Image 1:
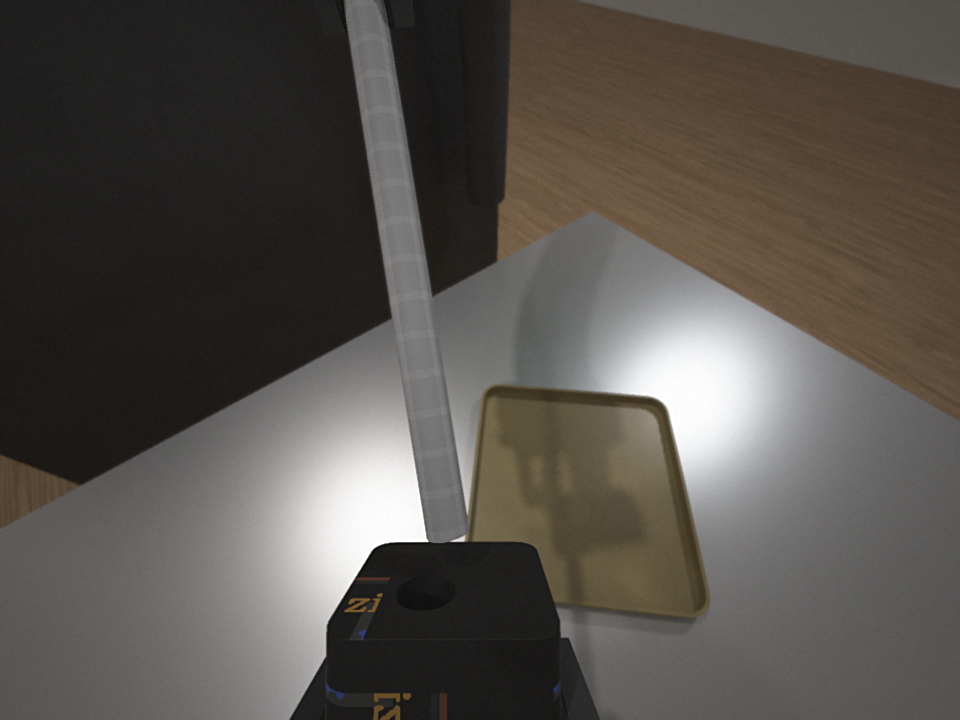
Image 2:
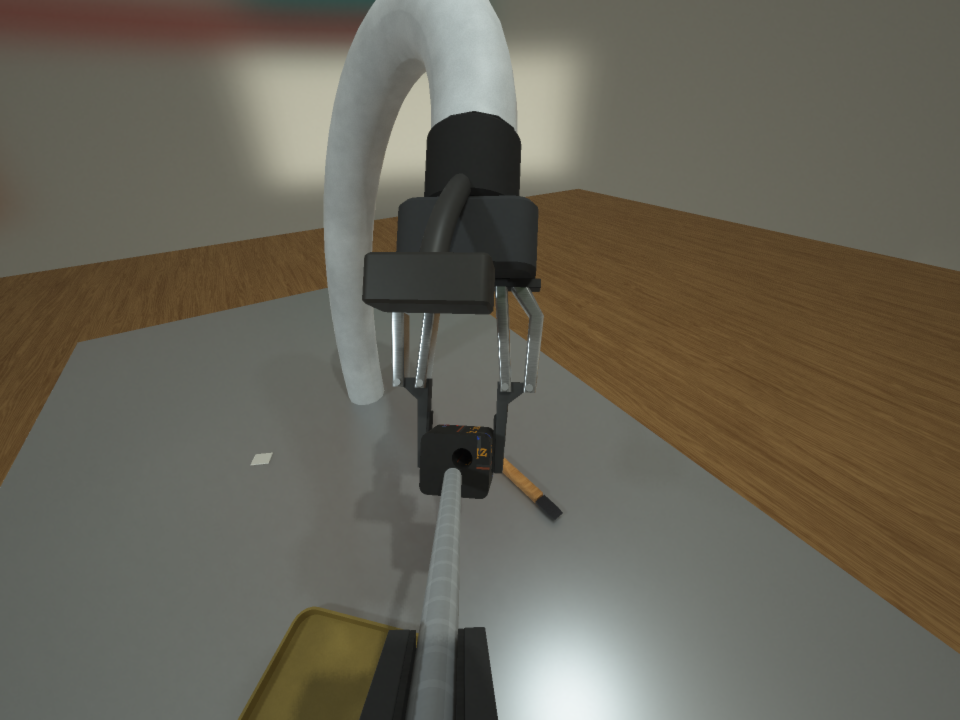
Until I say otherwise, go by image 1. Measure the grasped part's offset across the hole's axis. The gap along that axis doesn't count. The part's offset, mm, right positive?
4.5 mm
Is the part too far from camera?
Yes
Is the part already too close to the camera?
No
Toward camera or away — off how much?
7.8 mm away from the camera.
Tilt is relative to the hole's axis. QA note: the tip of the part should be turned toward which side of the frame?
Left
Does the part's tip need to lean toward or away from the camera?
It needs to lean away from the camera.
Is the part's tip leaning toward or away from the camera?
It's leaning toward the camera.
